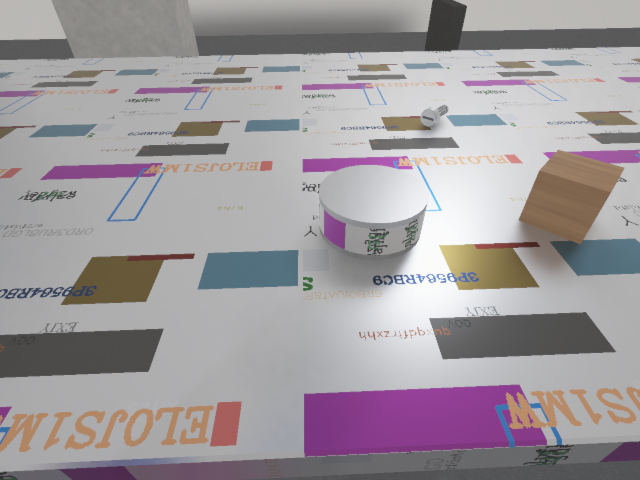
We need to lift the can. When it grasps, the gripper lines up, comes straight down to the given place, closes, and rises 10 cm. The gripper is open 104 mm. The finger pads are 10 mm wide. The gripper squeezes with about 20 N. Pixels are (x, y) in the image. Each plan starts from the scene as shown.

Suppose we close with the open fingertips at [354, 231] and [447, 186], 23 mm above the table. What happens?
A finger hits the can on the way in.

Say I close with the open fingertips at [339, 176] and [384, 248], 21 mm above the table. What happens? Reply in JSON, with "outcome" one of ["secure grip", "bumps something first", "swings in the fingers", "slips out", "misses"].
{"outcome": "secure grip"}

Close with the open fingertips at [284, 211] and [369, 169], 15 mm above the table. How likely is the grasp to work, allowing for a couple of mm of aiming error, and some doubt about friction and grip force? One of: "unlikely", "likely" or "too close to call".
unlikely
